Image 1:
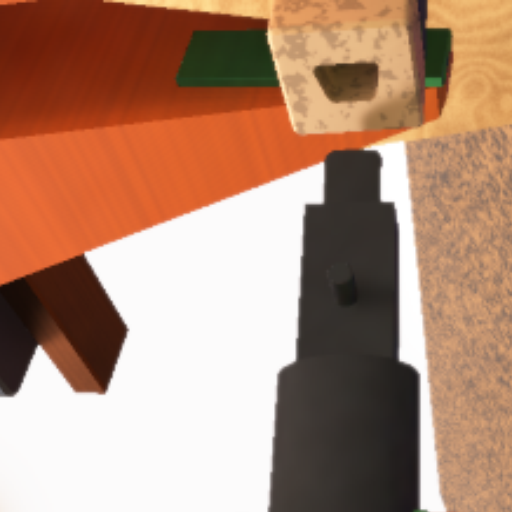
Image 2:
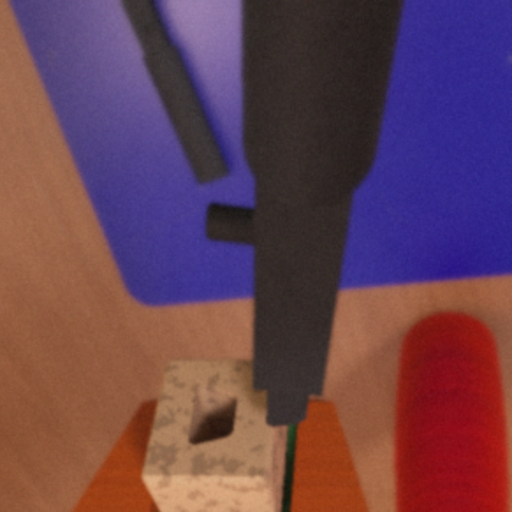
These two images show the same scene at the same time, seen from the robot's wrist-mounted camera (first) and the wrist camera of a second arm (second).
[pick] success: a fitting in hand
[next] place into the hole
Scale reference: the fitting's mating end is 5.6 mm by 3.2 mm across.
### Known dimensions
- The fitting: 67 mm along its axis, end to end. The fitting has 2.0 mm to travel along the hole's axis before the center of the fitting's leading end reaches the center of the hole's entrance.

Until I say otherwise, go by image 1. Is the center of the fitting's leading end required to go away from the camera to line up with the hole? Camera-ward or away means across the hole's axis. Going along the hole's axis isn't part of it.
No
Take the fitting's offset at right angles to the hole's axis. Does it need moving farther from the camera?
No.
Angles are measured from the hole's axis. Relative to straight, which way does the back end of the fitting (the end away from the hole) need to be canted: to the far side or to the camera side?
Camera side
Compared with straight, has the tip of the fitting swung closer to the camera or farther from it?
closer
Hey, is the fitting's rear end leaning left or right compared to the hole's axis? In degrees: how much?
Right, 2 degrees
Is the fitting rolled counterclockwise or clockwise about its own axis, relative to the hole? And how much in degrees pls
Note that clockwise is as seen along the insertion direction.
Clockwise, 2 degrees
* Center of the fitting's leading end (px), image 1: (355,159)
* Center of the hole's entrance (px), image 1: (349,83)
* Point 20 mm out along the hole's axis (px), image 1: (334,235)
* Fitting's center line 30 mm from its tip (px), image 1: (347,429)
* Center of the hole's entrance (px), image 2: (214,414)
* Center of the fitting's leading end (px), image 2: (288,406)
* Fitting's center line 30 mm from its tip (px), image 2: (321,21)
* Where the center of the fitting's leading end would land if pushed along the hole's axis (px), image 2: (290,419)
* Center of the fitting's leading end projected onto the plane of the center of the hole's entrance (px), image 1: (356,146)
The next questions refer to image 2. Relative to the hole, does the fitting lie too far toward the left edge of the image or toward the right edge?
It lies too far toward the right edge.
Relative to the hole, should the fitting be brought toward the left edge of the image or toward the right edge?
It should be brought toward the left edge.
